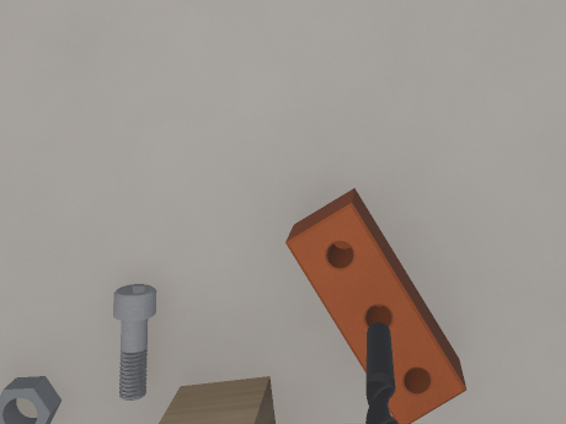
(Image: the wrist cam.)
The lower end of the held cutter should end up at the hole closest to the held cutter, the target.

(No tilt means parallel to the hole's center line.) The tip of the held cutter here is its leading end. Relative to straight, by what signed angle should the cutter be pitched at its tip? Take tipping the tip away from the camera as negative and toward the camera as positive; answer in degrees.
+4°

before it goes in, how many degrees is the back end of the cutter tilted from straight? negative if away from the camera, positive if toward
+4°
